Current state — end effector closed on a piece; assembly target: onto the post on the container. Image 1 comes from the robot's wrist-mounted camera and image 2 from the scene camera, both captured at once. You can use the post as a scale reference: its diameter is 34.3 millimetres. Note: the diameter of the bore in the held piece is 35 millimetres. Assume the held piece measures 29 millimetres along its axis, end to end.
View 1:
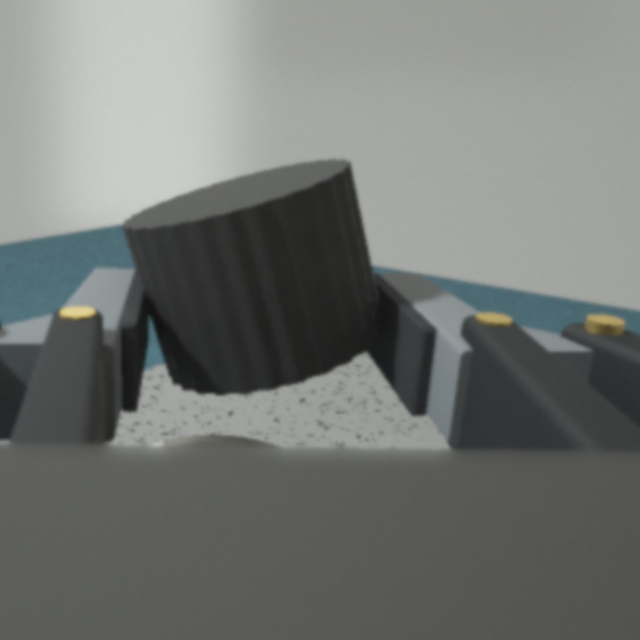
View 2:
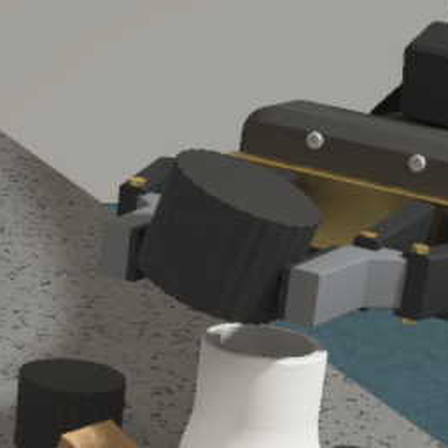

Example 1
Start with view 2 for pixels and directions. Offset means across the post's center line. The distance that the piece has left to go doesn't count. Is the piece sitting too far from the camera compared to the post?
No

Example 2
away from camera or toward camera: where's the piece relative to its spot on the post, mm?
toward camera, 12.9 mm

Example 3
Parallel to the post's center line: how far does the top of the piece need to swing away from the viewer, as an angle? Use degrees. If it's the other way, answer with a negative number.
7

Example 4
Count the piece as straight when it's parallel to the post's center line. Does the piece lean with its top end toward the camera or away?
toward

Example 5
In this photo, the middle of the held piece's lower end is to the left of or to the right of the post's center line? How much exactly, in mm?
16.6 mm left

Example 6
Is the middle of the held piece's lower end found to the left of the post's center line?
Yes

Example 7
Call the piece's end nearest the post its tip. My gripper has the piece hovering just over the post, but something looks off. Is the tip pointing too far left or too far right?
Too far left.

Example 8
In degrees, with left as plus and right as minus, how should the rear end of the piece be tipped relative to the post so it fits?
+15°

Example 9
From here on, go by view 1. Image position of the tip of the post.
(219, 479)

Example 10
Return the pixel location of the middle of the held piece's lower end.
(273, 345)

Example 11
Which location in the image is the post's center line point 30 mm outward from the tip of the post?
(225, 303)

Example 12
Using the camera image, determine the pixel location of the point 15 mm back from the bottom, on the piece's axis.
(253, 267)

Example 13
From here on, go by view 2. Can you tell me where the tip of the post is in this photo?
(265, 341)

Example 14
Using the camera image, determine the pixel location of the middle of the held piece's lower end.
(209, 284)

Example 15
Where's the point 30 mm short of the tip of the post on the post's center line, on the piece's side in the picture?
(279, 233)

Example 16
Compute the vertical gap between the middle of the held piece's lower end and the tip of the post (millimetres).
17.0

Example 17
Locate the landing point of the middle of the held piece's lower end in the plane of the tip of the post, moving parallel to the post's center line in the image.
(201, 347)

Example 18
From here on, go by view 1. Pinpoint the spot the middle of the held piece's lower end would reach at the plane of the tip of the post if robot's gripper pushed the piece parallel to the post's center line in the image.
(268, 430)

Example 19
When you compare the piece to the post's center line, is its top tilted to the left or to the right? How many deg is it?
17° left

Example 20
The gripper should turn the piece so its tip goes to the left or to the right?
So the tip goes to the left.
